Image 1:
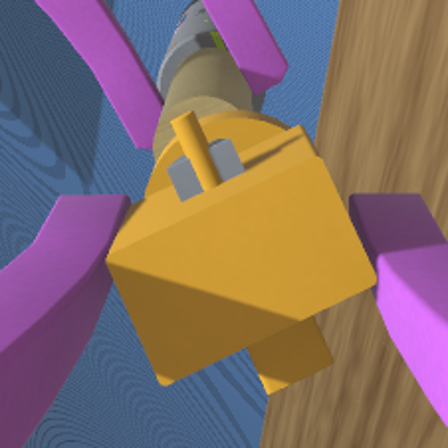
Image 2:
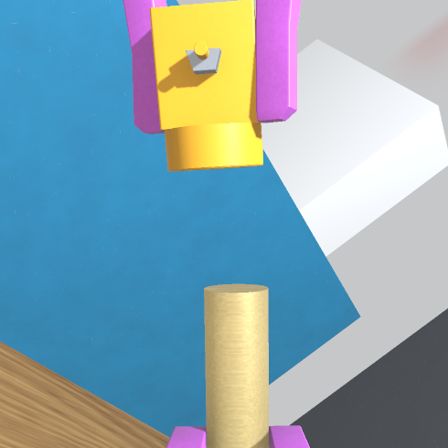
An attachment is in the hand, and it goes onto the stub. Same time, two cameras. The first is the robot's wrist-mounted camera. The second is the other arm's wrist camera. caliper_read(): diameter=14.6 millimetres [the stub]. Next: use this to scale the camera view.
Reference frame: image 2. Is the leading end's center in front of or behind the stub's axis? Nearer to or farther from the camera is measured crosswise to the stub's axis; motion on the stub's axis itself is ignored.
Behind
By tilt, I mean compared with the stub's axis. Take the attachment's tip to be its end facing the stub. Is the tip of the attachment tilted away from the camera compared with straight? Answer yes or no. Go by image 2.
yes
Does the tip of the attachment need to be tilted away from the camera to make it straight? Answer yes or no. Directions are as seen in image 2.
no
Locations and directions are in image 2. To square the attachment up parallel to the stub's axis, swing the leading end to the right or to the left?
Left
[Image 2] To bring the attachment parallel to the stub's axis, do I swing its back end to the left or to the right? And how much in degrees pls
3 degrees right
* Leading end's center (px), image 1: [238, 201]
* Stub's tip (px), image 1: [203, 147]
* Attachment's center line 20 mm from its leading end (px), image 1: [240, 238]
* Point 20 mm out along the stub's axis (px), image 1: [199, 185]
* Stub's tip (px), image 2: [236, 288]
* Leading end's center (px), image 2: [215, 168]
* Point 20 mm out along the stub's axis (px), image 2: [235, 199]
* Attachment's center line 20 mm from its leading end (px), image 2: [209, 76]
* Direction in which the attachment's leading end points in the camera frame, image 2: [0.06, 0.98, 0.18]
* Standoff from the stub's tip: 27.1 mm
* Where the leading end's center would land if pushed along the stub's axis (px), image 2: [217, 286]
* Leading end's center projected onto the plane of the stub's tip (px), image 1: [238, 147]
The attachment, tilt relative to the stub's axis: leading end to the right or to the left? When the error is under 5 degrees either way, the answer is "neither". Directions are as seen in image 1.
neither
